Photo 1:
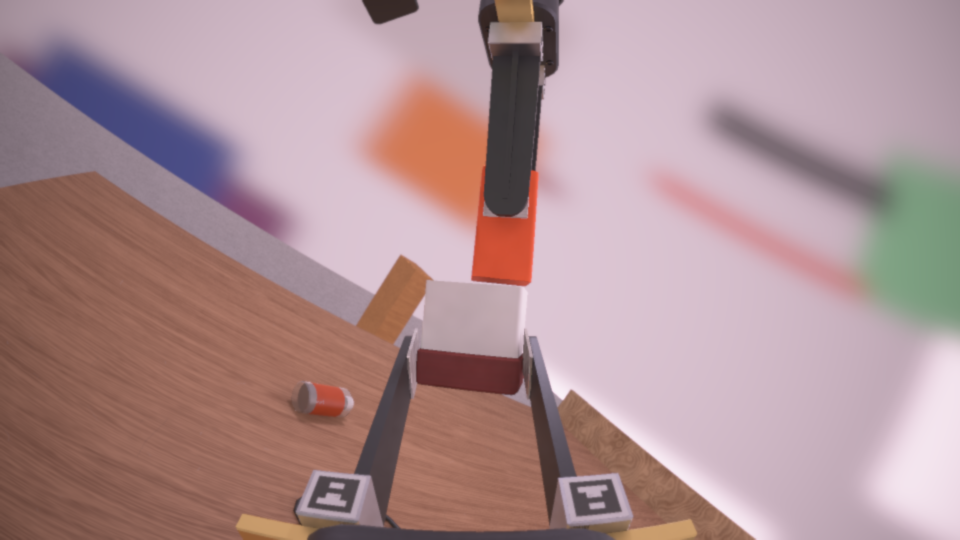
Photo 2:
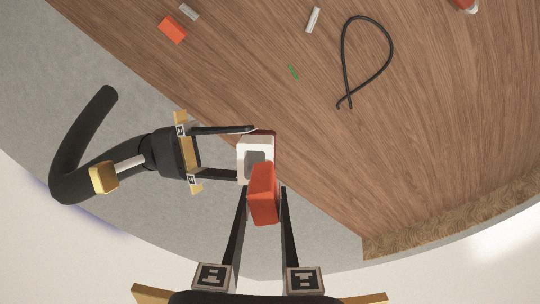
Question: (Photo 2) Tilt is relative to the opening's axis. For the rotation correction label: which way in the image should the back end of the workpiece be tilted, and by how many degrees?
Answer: Left, 3°

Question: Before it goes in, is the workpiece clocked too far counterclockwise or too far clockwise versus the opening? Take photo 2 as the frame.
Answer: counterclockwise

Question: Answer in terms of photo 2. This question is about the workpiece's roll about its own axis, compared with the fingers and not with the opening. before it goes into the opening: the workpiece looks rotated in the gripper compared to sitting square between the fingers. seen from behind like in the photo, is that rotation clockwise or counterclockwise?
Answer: counterclockwise

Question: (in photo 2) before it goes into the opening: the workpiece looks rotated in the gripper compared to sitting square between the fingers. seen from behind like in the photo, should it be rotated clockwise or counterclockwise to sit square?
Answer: clockwise

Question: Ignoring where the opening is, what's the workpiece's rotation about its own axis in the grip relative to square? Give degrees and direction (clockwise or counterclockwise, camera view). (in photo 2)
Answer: 12° counterclockwise

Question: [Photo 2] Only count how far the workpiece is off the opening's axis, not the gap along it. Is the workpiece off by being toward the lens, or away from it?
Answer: Away from the lens, 5.8 mm.

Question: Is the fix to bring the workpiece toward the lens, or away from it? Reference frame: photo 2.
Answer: Toward the lens, 5.8 mm.

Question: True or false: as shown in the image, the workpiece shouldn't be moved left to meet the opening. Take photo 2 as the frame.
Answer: False

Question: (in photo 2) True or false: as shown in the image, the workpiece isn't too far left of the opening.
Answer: True
